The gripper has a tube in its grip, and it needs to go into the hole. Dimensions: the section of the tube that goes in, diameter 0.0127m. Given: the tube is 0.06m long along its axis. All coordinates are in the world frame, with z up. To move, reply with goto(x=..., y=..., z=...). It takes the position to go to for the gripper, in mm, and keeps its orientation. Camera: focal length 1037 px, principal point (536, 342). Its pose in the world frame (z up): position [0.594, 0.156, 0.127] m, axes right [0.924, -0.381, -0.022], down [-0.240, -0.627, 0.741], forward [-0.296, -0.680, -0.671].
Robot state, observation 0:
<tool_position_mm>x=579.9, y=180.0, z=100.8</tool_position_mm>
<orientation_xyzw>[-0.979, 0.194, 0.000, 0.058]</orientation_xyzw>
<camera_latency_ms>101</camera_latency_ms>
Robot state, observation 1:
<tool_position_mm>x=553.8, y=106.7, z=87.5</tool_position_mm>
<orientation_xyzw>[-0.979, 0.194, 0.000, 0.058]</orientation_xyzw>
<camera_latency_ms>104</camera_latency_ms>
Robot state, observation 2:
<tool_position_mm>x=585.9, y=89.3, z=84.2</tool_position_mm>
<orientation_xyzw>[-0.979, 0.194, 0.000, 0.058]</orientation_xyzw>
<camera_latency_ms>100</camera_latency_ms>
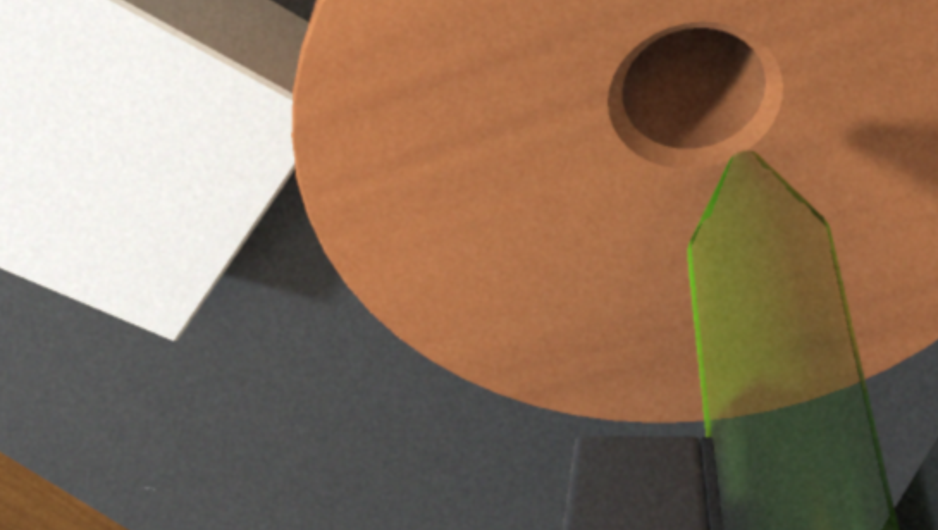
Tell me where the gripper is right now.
x=585.9, y=89.3, z=84.2
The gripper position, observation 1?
x=553.8, y=106.7, z=87.5
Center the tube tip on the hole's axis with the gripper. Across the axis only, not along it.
goto(x=582.4, y=92.1, z=84.2)
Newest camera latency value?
100 ms
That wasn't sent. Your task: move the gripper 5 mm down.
goto(x=585.9, y=89.3, z=79.2)
